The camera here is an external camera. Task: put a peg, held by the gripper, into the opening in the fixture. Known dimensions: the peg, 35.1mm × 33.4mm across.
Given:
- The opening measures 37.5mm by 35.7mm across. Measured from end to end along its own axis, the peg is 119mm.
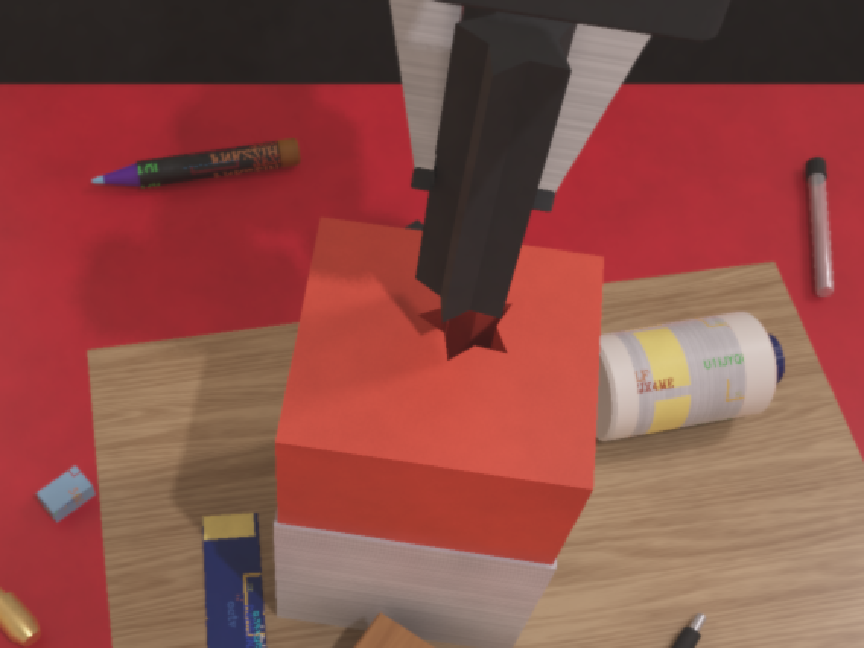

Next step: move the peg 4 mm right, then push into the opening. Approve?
Not yet. Turn the peg 3 deg counterclockwise, as seen from its top. Then make that move, and guide it straight in.
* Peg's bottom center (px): (464, 287)
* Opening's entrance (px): (468, 322)
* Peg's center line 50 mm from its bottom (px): (484, 198)
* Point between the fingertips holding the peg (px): (480, 197)
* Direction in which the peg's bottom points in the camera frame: [-0.03, 0.48, 0.88]
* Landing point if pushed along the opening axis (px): (457, 319)
